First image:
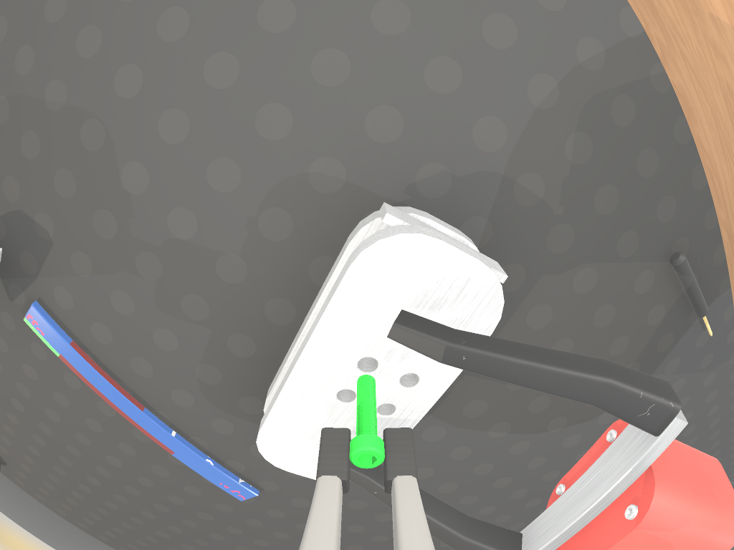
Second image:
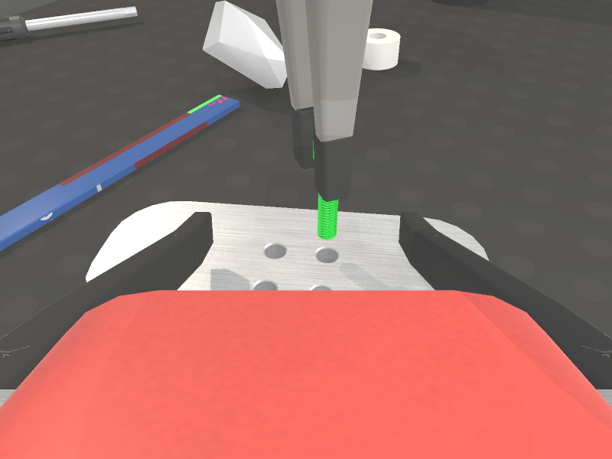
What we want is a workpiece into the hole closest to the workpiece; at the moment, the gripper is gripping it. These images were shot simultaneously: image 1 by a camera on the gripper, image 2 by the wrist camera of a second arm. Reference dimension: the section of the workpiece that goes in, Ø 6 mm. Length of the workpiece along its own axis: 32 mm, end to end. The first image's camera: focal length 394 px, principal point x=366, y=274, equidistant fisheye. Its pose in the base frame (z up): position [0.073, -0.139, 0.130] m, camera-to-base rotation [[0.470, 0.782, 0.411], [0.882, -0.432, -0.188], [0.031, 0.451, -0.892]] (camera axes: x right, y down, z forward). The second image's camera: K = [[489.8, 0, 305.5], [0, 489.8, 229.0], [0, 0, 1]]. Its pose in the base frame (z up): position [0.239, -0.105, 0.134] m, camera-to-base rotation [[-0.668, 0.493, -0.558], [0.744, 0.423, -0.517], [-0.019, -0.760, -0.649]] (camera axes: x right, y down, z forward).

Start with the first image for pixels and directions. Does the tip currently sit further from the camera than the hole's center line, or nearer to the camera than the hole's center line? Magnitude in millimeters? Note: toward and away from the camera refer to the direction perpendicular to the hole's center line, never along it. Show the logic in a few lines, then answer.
The first image: tip at x=366, y=381, hole at x=367, y=365
The second image: tip at x=327, y=233, hole at x=327, y=254
Let g be the gap along the axis, d the offset away from the first image's camera, and s the offset to the right in the first image
s ≈ -0.8 mm
In the first image it looks 5.0 mm out along the axis: 0.64 g + 0.77 d = 5.0
In the second image it looks 6.3 mm out along the axis: 0.73 g - 0.29 d - 0.63 s = 6.3
Solving: g = 7.9 mm, d = -0.1 mm
Final answer: nearer, 0.1 mm
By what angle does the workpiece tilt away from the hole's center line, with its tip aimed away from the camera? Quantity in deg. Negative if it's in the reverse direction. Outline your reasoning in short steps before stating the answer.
If it were straight, the workpiece would be seen about 42° from end-on
It's seen about 41° from end-on
Its tail end leans 42 - 41 = 1° nearer to the camera, so its tip points further from the camera
Final answer: 1
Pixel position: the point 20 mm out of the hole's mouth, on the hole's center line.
x=370, y=407
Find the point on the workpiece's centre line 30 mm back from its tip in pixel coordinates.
x=367, y=452
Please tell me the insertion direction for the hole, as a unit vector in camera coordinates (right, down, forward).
[-0.03, -0.45, 0.89]
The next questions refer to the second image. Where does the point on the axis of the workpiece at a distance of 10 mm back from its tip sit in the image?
x=327, y=207
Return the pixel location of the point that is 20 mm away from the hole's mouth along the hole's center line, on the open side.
x=327, y=204
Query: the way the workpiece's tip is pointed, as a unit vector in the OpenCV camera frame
[0.00, 0.78, 0.63]
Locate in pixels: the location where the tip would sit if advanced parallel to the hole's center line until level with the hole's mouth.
x=326, y=252
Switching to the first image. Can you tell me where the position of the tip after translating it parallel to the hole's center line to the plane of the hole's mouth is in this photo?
x=365, y=365
